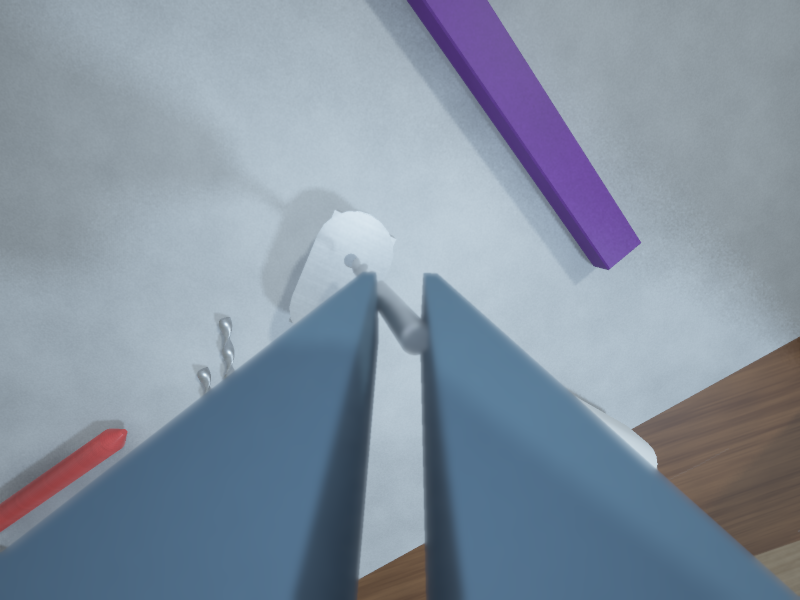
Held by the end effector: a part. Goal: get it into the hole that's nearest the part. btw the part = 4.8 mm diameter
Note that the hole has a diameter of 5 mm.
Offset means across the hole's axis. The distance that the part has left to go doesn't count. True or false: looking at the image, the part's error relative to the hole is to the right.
True
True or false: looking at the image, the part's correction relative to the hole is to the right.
False
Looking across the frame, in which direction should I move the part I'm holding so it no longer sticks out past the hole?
To the left.
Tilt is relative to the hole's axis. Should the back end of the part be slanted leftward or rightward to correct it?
It should be slanted leftward.
